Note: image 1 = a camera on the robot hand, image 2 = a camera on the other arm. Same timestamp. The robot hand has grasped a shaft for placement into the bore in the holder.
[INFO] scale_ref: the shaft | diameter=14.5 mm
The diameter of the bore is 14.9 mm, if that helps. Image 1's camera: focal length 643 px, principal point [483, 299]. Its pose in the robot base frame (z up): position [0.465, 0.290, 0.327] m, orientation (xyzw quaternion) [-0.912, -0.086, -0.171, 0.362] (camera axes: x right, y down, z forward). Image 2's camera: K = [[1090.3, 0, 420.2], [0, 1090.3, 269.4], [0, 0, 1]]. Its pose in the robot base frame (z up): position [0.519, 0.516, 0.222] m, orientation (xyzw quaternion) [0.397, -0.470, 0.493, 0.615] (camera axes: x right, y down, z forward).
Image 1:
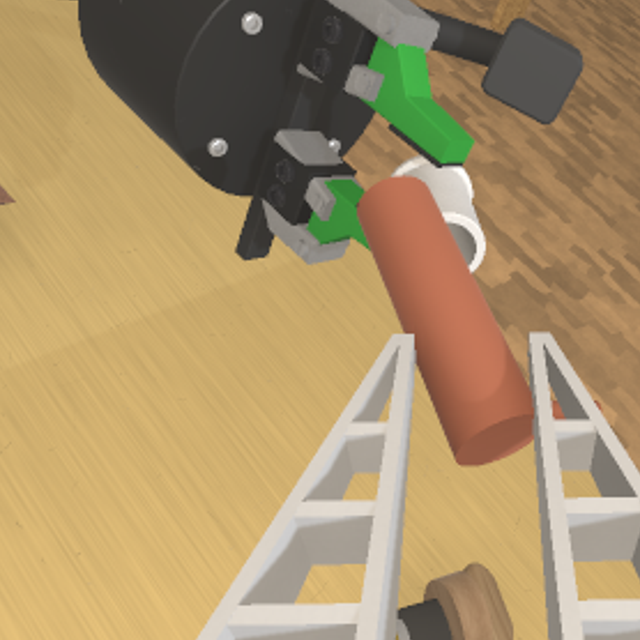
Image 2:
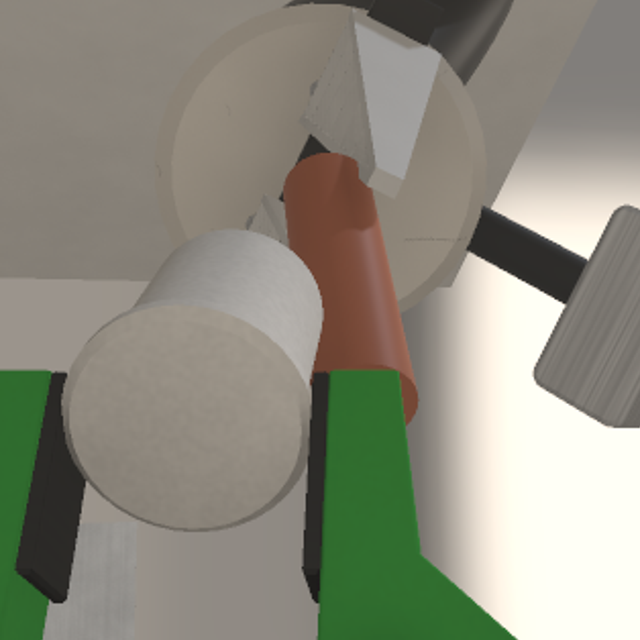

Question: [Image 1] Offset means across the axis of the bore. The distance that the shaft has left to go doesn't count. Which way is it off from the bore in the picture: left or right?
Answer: Left

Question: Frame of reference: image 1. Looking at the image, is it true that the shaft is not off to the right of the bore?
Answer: Yes

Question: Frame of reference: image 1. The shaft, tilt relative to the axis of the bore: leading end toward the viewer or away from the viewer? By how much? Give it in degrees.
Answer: toward, 18 degrees

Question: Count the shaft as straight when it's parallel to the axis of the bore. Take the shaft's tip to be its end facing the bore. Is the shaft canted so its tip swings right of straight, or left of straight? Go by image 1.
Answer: Left

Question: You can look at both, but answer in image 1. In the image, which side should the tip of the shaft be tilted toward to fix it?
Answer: Right

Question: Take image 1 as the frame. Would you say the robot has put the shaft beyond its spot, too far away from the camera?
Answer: No

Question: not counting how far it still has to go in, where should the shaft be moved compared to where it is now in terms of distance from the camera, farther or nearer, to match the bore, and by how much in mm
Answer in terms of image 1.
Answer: farther, 21 mm
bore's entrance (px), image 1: [443, 251]
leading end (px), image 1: [394, 205]
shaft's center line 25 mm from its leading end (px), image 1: [440, 307]
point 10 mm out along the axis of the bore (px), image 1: [450, 276]
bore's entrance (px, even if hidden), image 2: [237, 310]
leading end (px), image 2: [362, 406]
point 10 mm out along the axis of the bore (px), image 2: [250, 280]
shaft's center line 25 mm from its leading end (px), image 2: [343, 286]
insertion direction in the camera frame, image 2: [0.00, 0.33, -0.94]
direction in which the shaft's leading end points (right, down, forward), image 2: [0.16, 0.60, -0.78]
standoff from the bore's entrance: 13 mm
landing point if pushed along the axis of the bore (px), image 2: [357, 455]
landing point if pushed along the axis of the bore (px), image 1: [389, 174]

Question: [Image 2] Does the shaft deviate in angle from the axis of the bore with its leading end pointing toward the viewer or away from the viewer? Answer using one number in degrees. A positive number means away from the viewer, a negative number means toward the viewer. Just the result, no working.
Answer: +16
